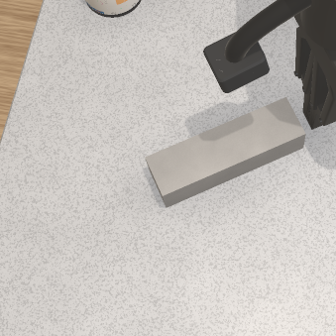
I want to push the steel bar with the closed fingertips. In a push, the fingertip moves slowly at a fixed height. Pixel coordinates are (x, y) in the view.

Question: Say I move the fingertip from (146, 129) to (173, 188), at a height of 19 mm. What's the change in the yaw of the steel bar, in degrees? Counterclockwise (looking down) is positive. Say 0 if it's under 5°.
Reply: 29

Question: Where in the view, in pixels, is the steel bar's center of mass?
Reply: (226, 152)

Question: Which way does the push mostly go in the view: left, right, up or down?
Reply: down
